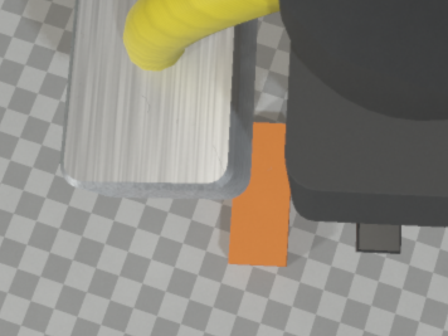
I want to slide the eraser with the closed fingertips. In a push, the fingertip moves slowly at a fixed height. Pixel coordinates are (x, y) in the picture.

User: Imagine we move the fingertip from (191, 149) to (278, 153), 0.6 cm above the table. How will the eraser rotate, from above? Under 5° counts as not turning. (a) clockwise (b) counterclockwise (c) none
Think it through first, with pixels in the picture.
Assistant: In the picture, it goes mostly right.
The center of mass is at (262, 194).
The push's line passes above the center of mass.
Pushing right, above the center of mass, turns it clockwise.
Answer: a
